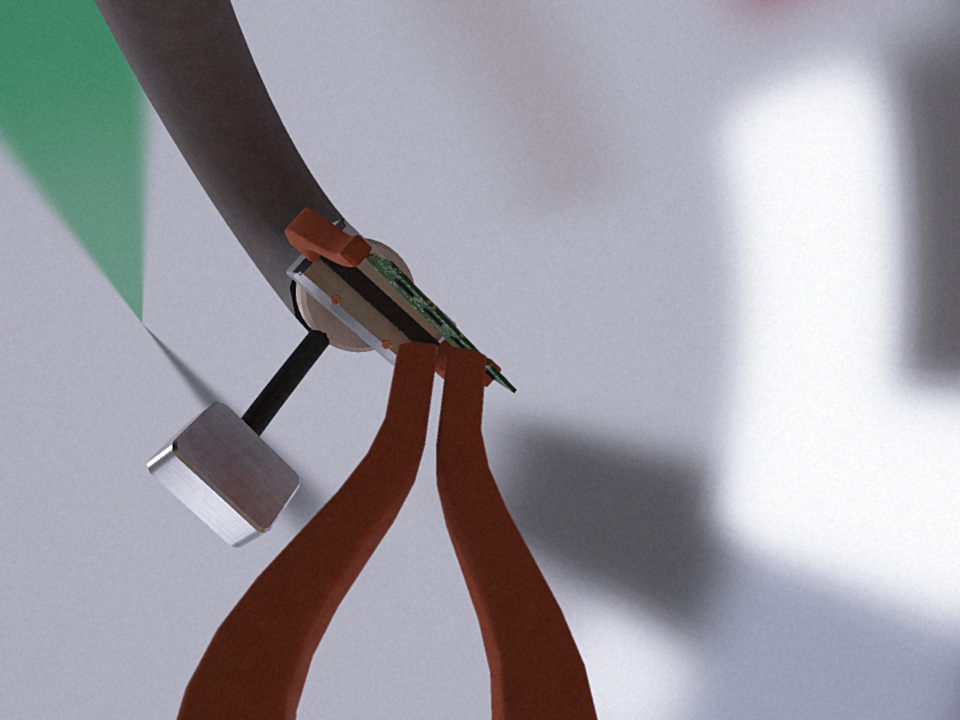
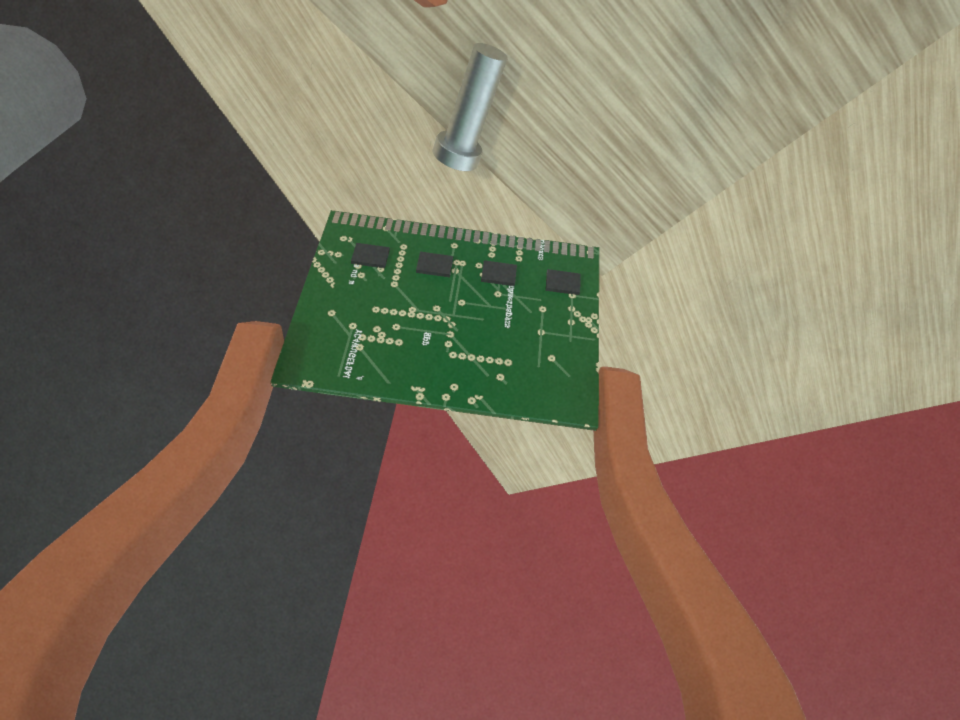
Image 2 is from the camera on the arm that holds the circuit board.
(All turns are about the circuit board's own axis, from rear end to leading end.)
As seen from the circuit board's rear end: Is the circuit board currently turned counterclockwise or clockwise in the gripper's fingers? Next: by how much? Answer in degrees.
counterclockwise, 2 degrees

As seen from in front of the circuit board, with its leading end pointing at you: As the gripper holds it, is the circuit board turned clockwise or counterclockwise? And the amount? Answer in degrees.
clockwise, 2 degrees
